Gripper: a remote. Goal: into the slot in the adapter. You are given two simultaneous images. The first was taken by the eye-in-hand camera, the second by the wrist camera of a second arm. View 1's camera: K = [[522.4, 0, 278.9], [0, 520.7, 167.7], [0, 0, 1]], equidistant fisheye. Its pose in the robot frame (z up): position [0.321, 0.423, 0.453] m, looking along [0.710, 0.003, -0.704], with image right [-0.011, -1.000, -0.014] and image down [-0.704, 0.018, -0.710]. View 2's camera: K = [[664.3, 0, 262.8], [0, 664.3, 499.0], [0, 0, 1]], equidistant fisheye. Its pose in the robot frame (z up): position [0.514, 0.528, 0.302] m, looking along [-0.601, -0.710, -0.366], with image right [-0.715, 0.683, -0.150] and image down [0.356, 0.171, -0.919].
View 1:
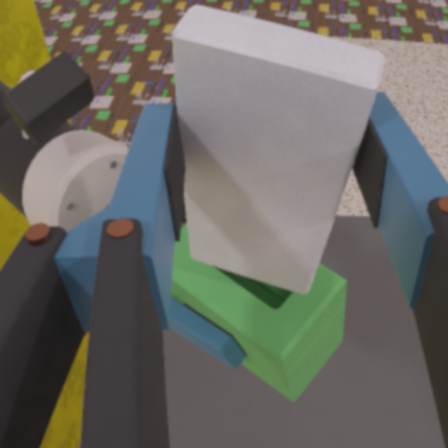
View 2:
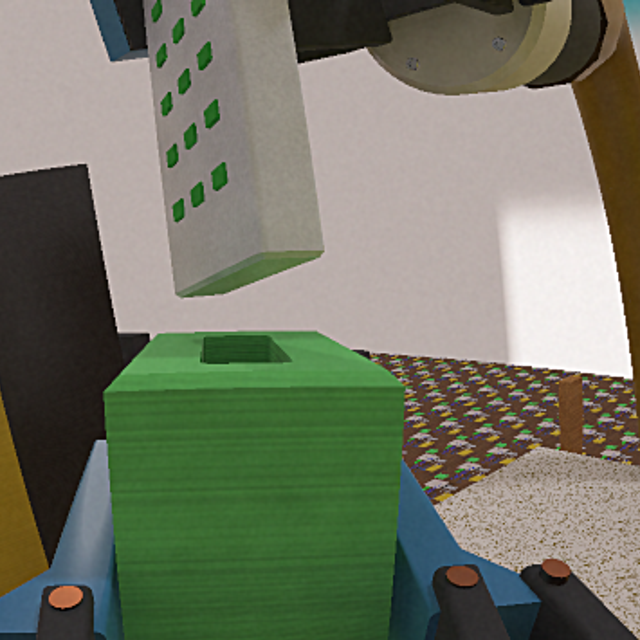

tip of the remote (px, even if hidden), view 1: (252, 263)
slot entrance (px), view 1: (241, 265)
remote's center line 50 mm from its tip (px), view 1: (261, 184)
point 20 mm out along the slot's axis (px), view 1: (233, 241)
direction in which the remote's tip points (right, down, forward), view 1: [-0.09, 0.60, 0.79]
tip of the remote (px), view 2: (240, 279)
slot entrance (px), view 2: (240, 346)
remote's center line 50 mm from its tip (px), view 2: (210, 45)
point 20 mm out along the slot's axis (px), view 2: (239, 235)
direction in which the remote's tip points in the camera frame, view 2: [0.12, 0.97, 0.20]
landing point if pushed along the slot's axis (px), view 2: (241, 342)
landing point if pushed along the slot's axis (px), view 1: (256, 277)

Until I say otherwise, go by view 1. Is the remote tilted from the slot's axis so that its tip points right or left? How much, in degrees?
left, 10°

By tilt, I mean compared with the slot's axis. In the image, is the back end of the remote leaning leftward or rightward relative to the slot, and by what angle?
Rightward, 10°

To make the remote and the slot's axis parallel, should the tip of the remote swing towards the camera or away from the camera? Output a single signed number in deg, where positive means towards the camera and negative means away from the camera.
3

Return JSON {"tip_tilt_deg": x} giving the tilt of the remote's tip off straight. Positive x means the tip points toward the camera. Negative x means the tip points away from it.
{"tip_tilt_deg": -3}

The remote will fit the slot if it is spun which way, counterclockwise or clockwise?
clockwise

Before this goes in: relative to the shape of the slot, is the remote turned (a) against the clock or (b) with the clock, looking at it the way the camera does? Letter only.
a

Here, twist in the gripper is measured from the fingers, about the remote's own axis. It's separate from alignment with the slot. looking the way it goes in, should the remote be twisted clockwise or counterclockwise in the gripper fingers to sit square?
counterclockwise

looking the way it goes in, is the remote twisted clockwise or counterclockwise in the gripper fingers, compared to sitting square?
clockwise

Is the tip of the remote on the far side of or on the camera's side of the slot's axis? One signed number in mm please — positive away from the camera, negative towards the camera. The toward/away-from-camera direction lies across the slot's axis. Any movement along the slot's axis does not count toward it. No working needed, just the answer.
-7

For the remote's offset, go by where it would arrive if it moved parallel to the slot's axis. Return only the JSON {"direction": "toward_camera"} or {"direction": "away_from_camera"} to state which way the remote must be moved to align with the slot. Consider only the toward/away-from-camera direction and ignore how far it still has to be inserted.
{"direction": "away_from_camera"}

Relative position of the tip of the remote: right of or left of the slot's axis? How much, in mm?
right, 4 mm

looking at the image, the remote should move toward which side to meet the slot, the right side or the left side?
the left side
